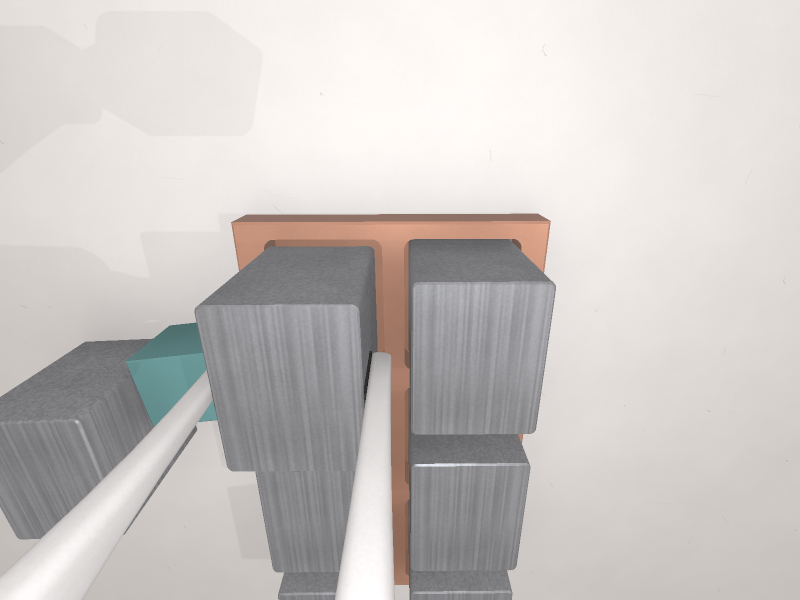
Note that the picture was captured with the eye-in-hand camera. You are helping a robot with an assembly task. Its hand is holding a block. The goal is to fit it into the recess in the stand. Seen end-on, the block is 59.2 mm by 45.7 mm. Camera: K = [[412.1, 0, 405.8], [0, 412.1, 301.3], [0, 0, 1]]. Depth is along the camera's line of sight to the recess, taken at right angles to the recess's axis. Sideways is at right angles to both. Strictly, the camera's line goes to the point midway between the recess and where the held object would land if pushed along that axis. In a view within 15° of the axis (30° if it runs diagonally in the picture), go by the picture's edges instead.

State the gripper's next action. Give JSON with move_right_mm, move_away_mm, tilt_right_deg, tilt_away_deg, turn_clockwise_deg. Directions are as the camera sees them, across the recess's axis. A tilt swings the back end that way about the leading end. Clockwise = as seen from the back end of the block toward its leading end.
{"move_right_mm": 0.7, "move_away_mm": -1.0, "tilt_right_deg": 0, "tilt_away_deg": 0, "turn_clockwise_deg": 0}
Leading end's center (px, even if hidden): (325, 310)
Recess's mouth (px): (327, 309)
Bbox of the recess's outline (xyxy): [262, 239, 385, 370]
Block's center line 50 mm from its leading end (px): (299, 369)
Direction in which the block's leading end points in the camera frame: [-0.01, -0.37, 0.93]
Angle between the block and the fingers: 0°
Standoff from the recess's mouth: 0 mm
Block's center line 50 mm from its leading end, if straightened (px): (299, 369)
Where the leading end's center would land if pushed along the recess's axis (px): (325, 310)
